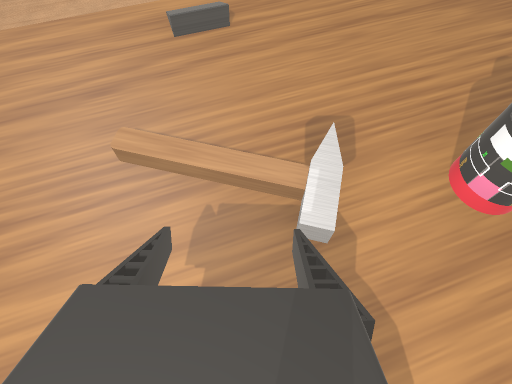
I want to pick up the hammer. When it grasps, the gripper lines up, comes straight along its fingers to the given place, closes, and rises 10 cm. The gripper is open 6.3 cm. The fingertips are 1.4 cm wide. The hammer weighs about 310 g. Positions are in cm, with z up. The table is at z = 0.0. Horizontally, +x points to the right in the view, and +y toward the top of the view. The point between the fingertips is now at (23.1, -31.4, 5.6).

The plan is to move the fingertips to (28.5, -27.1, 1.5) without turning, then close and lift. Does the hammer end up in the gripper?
Yes.

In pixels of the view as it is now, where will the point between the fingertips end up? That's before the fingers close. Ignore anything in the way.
(315, 201)

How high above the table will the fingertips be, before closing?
1.5 cm

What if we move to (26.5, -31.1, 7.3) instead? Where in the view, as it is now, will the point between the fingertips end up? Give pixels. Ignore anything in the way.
(302, 221)

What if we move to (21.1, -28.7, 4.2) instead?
(199, 204)
